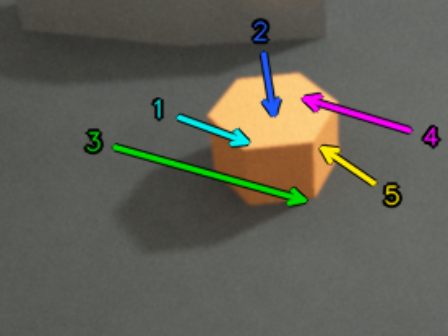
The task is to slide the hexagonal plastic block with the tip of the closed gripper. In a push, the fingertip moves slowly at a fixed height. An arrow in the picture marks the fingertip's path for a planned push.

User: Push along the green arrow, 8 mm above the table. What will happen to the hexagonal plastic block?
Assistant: It slides, and turns counterclockwise by about 25° (seen from above).
